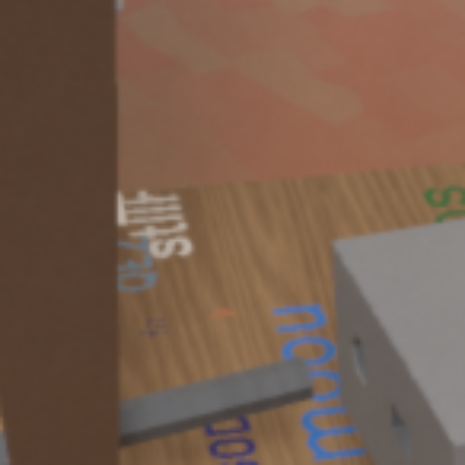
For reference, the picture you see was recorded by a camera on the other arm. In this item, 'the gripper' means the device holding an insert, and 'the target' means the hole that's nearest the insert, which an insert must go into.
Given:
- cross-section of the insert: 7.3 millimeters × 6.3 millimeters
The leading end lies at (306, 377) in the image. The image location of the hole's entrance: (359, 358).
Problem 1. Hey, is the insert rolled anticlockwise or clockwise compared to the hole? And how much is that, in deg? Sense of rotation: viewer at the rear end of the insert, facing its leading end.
Unclear from this view: somewhere between 18° clockwise and 16° anticlockwise. A closer look or another angle would help.

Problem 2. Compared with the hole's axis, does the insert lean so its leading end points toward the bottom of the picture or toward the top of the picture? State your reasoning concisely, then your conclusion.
Leading end at (306, 377)
30 mm back along its center line: (138, 420)
If it were straight, that would be at (135, 410)
The difference has a component of 10.4 px toward the bottom of the picture
At about 6.24 px/mm, that's 10.4 / 6.24 = 1.7 mm
Its rear end leans asin(1.7 / 30) = 3° that way, so its leading end points toward the top of the picture
Final answer: Up
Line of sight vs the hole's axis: 76°
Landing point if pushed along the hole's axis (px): (360, 367)
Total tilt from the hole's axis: 3°
